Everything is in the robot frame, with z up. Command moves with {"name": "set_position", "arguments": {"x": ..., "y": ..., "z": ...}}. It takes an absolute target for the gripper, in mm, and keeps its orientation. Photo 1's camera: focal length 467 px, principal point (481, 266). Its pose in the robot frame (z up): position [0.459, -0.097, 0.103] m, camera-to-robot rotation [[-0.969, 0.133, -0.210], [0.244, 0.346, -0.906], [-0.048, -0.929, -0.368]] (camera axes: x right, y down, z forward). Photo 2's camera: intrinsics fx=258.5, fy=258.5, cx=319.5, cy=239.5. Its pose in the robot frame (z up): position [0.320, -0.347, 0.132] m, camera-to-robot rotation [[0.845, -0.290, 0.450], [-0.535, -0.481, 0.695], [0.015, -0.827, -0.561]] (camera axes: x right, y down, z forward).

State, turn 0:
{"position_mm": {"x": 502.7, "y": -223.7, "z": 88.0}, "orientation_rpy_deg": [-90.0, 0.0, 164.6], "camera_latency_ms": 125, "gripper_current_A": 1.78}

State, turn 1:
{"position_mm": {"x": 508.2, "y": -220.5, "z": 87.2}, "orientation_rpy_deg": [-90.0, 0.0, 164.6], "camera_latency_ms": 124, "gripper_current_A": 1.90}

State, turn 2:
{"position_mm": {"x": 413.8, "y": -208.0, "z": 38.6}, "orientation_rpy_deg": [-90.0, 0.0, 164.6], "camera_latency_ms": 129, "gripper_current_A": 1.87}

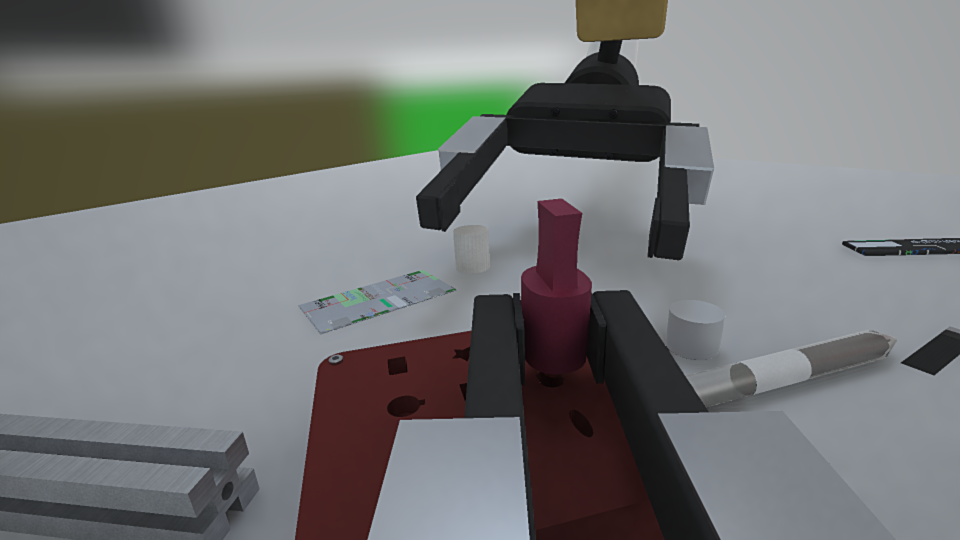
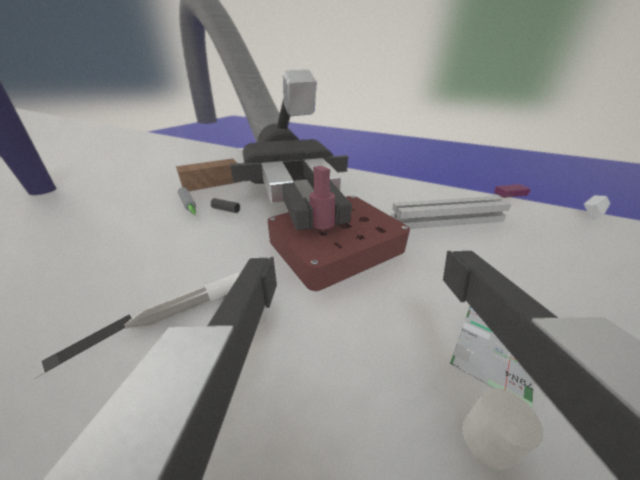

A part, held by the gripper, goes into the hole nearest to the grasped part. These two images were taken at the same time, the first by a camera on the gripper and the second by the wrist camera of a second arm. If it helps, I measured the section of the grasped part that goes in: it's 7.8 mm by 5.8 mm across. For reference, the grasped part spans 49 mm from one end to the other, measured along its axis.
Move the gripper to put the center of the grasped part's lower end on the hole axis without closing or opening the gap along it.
{"name": "set_position", "arguments": {"x": 414.3, "y": -208.1, "z": 38.6}}
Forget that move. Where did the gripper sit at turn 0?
{"x": 502.7, "y": -223.7, "z": 88.0}
